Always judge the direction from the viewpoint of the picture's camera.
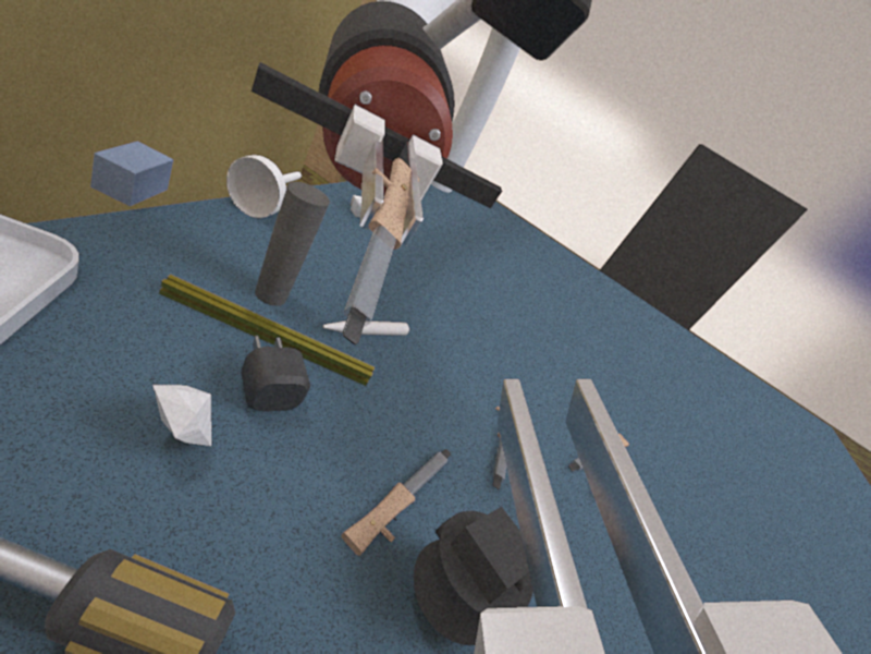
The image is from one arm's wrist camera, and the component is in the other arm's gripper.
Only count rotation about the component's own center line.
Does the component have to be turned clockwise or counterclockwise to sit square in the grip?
Counterclockwise

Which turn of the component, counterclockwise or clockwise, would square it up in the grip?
Counterclockwise
